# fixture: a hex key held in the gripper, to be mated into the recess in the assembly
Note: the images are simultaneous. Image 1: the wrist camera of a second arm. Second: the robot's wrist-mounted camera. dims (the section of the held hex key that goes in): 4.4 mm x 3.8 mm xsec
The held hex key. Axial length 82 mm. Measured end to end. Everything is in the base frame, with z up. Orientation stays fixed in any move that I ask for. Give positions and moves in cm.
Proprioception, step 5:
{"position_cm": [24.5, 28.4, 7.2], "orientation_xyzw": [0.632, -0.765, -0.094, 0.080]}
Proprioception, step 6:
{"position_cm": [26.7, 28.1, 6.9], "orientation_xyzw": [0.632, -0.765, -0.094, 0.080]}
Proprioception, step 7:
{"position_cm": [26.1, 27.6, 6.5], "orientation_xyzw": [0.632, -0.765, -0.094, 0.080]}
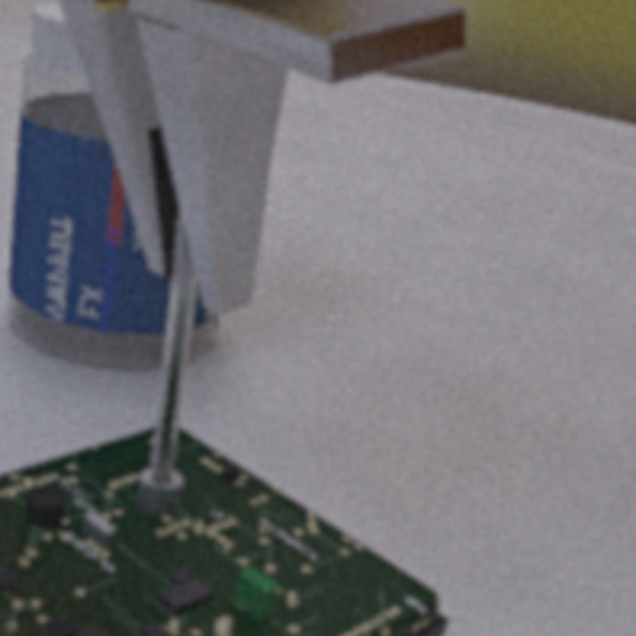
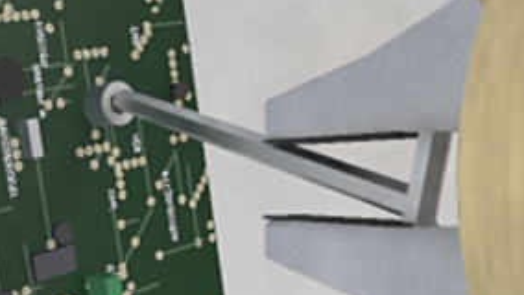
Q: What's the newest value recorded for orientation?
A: [0.632, -0.765, -0.094, 0.080]
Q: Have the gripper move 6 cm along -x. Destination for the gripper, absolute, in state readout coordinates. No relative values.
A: [20.1, 27.6, 6.5]
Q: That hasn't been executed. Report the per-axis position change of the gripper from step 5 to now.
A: [1.6, -0.8, -0.7]
